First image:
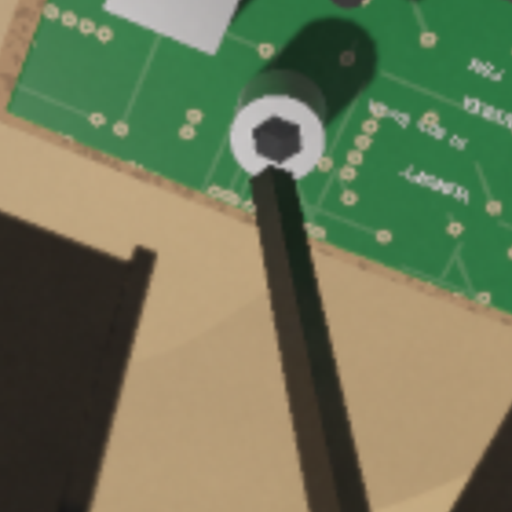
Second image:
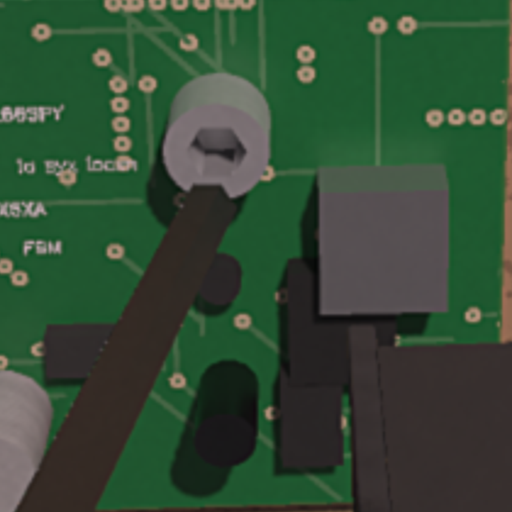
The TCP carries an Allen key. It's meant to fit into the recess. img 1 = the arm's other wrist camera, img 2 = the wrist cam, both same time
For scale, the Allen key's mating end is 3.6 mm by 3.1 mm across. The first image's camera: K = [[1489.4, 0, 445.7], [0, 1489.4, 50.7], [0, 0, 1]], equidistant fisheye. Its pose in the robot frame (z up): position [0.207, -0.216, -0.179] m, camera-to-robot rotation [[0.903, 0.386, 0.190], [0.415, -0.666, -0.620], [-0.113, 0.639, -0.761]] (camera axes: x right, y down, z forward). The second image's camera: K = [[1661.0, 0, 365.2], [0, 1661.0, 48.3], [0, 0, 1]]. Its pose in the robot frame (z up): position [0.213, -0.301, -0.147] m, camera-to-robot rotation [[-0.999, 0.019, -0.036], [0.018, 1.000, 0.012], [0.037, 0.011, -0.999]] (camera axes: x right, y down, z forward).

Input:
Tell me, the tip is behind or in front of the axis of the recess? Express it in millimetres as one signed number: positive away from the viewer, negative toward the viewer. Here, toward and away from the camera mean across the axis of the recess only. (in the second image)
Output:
0.1
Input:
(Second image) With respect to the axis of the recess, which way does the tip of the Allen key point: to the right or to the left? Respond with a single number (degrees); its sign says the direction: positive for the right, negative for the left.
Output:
10
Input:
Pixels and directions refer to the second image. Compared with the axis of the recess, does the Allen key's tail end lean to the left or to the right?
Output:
Left
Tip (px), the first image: (272, 184)
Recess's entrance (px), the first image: (277, 139)
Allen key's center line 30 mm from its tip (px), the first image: (331, 472)
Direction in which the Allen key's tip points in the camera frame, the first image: [-0.20, -0.43, 0.88]
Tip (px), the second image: (209, 205)
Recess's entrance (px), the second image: (216, 152)
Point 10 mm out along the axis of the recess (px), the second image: (209, 222)
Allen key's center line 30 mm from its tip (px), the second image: (60, 499)
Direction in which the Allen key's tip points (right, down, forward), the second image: [0.14, -0.36, 0.92]
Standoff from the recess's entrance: 7.6 mm
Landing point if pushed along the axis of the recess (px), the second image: (214, 153)
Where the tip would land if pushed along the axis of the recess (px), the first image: (279, 139)
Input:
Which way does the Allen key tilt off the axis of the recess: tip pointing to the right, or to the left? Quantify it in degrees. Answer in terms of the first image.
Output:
Left, 10 degrees
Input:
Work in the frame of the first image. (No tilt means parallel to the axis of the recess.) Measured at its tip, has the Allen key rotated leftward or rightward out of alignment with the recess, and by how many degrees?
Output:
Leftward, 10°
